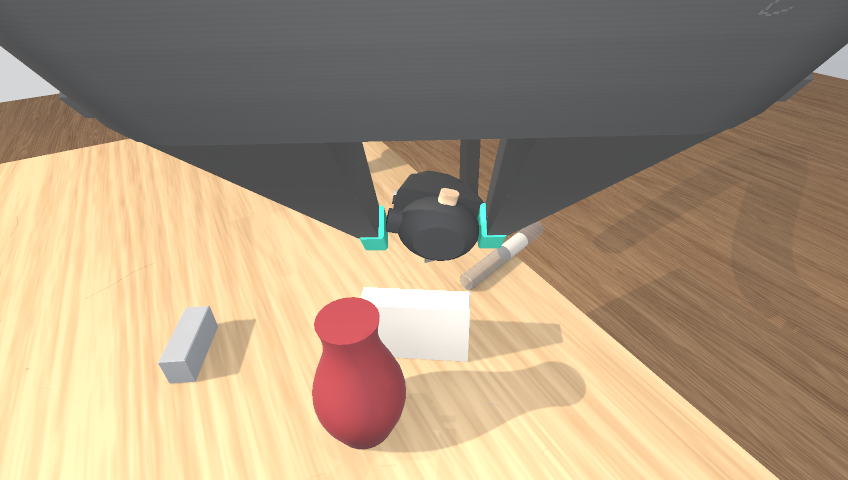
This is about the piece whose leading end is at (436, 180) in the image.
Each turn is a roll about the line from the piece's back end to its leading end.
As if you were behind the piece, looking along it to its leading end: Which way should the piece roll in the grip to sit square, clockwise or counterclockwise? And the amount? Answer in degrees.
15° counterclockwise

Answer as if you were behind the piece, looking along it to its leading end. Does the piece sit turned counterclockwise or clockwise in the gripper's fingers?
Clockwise
